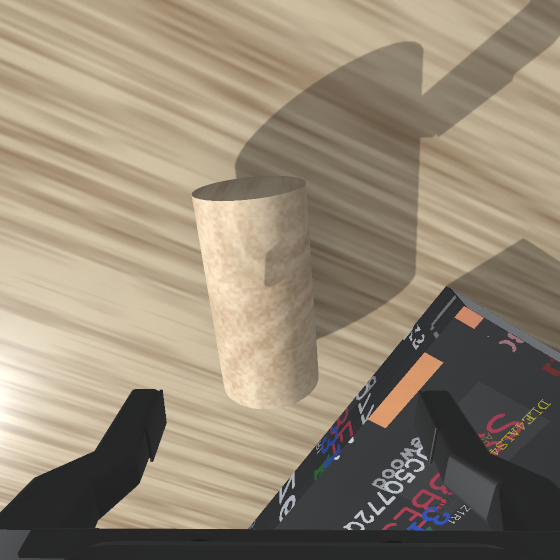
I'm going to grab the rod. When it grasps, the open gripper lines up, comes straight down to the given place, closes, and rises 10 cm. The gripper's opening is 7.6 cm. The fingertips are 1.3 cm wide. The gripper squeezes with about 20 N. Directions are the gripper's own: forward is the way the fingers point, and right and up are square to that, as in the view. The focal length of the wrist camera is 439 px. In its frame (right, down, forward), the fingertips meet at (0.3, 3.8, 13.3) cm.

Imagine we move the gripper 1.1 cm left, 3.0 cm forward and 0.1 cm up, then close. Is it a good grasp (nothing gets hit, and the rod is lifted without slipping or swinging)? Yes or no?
No

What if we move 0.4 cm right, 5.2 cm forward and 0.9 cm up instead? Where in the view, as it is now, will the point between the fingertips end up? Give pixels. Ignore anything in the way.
(299, 304)

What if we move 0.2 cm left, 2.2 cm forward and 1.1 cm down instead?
(283, 390)

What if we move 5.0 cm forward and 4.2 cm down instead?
(287, 409)
